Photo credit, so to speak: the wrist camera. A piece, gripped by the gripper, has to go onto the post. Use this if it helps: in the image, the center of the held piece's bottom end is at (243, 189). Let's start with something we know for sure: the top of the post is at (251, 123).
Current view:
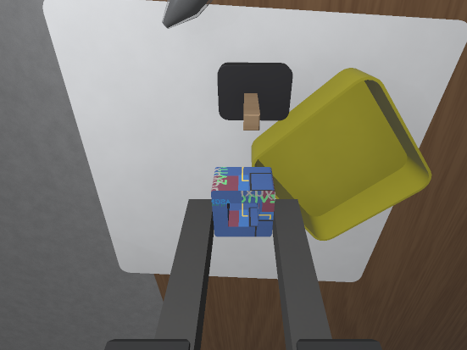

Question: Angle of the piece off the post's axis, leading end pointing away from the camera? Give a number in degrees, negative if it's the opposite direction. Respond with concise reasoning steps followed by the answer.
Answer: Leading end at (243, 189)
10 mm back along its center line: (243, 203)
If it were straight, that would be at (243, 202)
The difference has a component of 1.0 px away from the camera
At about 1.89 px/mm, that's 1.0 / 1.89 = 0.5 mm
Its tail end leans asin(0.5 / 10) = 3° that way, so its leading end points toward the camera
So: -3
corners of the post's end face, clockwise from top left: (244, 115), (259, 116), (258, 130), (244, 129)
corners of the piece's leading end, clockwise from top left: (214, 166), (271, 166), (268, 210), (218, 210)
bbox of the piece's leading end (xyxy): [214, 166, 271, 210]
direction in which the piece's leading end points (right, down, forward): [0.00, -0.60, 0.80]
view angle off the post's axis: 19°
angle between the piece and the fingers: 3°
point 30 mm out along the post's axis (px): (252, 138)
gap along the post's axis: 88.5 mm
